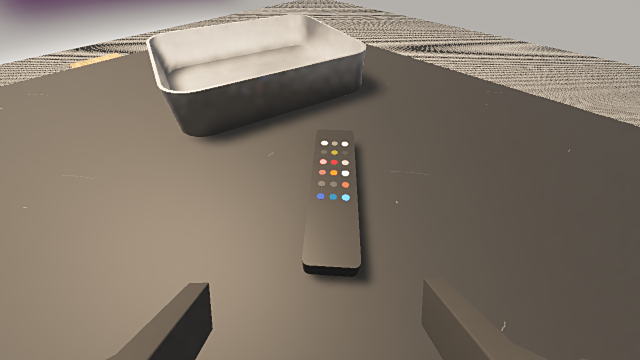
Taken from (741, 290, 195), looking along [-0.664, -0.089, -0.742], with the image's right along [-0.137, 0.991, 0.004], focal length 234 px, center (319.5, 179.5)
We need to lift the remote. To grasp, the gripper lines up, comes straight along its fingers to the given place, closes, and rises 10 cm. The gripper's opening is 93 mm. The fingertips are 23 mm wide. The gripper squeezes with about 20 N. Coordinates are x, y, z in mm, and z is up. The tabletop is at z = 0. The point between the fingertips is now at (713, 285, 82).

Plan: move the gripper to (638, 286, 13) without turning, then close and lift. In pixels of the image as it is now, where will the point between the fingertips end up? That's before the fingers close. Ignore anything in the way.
(331, 232)

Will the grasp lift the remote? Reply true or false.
true
